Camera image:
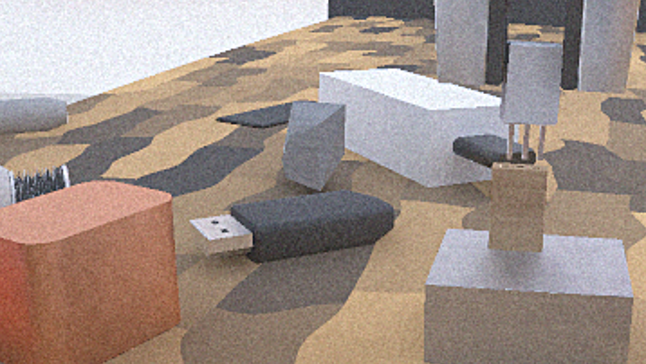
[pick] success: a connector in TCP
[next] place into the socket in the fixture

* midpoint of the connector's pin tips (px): (524, 159)
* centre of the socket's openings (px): (520, 166)
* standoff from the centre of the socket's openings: 1.7 mm
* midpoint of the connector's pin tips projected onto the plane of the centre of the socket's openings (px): (523, 169)
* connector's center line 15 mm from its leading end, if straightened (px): (530, 66)
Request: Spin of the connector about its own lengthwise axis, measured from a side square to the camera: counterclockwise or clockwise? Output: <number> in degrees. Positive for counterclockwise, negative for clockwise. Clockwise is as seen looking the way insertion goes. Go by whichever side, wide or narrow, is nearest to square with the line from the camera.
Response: 13
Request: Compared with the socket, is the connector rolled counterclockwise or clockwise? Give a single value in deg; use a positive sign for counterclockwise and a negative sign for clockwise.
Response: 15
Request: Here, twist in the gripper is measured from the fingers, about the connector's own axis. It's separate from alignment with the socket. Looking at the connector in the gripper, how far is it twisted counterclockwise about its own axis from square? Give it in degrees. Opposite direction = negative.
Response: 15
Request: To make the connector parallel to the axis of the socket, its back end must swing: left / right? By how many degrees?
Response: left, 2 degrees
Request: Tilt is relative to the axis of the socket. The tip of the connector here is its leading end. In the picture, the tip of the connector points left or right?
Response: left
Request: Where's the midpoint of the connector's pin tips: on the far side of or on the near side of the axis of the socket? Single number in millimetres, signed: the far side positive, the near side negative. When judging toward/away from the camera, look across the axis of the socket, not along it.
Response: -1.6
